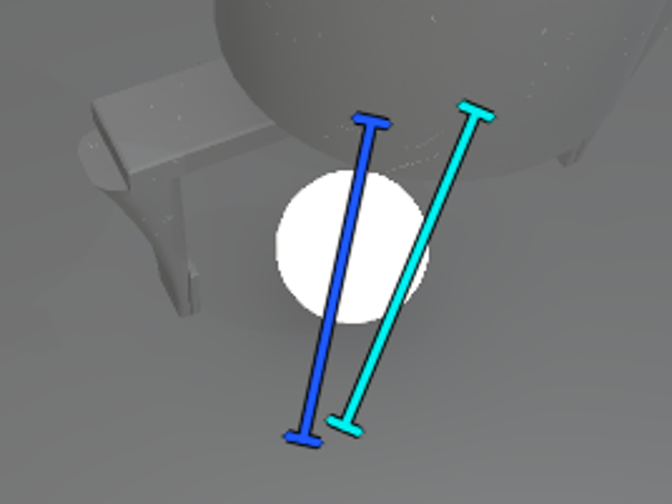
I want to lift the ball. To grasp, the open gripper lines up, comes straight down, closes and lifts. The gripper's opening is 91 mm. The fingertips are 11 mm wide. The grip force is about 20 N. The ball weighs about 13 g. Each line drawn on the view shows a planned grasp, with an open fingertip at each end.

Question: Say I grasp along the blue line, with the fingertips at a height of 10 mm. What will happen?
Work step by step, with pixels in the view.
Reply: Open fingertips: [303, 439] and [371, 121]
Way in: clear.
The fingers overlap it by 25 mm from their tips.
Width at the pads: 34 mm
Once gripped, the pads press on it head-on.
Weight: about 13 g
Center of mass: [352, 247], 2 mm horizontally from the middle of where it's gripped
The pads can hold that.
Answer: It's held firmly, and lifts cleanly.
